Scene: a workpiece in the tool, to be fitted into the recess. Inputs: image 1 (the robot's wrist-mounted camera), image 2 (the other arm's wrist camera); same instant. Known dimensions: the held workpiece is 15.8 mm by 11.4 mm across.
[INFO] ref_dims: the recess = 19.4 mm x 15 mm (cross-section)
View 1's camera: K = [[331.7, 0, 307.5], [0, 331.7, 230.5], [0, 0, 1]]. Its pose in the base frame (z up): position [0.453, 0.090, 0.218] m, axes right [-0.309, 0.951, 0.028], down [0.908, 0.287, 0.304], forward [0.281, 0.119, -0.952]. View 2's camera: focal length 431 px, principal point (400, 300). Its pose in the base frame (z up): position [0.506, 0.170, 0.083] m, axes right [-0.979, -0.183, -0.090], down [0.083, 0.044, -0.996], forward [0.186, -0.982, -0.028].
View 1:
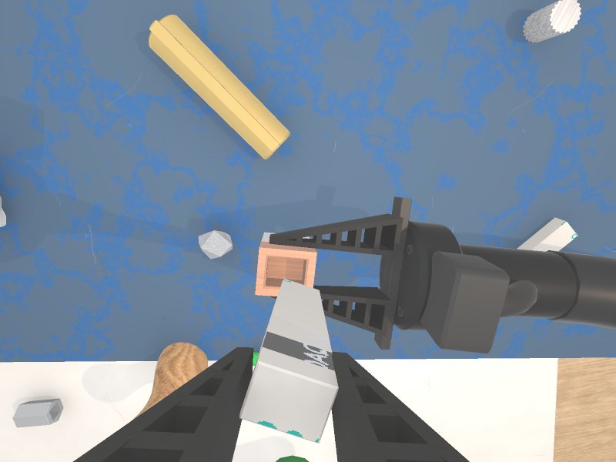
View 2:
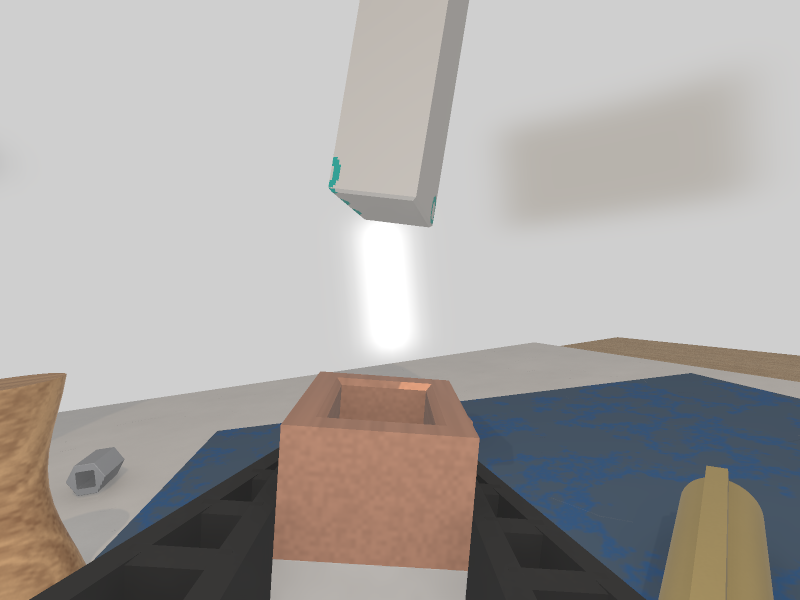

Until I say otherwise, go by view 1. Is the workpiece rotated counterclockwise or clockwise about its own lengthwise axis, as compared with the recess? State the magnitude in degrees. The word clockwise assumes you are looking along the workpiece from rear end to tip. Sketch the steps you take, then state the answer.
Across its tip, its midline runs from (279, 290) to (314, 302)
Matched to the recess, that would run from (278, 294) to (315, 298)
So it's rolled about 13° clockwise
Answer: 13 degrees clockwise
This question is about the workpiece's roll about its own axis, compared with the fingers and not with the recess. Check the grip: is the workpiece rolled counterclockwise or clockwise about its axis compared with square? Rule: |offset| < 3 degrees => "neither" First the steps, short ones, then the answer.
Across its tip, its midline runs from (279, 290) to (314, 302)
Square in the fingers, that would run from (278, 295) to (315, 297)
So it's rolled about 15° clockwise
Answer: clockwise
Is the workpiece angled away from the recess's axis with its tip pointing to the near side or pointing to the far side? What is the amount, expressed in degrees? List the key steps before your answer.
Tip at (297, 296)
50 mm back along its center line: (293, 343)
If it were straight, that would be at (305, 360)
The difference has a component of 17.5 px to the near side
At about 3.47 px/mm, that's 17.5 / 3.47 = 5.0 mm
Its rear end leans asin(5.0 / 50) = 6° that way, so its tip points to the far side
Answer: 6 degrees to the far side
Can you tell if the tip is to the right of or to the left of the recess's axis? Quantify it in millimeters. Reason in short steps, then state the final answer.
Tip at (297, 296), recess at (286, 273)
Gap along the axis ≈ 28.0 mm
Pushed straight in, it lands at (294, 277)
Its miss has a component of 8.1 px right
Scale that way ≈ 2.0 px/mm
Offset = 8.1 / 2.0 = 4.0 mm
Answer: 4.0 mm right
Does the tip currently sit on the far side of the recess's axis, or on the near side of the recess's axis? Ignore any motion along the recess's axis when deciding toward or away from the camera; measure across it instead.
far side
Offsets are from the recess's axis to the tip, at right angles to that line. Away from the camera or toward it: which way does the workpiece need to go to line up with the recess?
toward
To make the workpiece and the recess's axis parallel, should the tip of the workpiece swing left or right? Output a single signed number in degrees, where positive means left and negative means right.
+3
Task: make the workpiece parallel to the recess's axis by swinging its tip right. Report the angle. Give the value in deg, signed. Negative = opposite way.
-3
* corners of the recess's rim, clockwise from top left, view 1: (267, 257), (306, 260), (303, 289), (265, 286)
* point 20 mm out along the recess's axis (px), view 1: (286, 286)
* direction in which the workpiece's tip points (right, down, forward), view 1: [-0.01, -0.05, 1.00]
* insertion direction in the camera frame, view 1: [-0.08, -0.15, 0.99]
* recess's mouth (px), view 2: (383, 397)
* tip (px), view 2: (385, 211)
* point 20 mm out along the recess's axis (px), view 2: (392, 269)
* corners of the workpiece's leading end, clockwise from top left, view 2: (327, 190), (415, 200), (432, 228), (363, 219)
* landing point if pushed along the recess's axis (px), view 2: (371, 405)
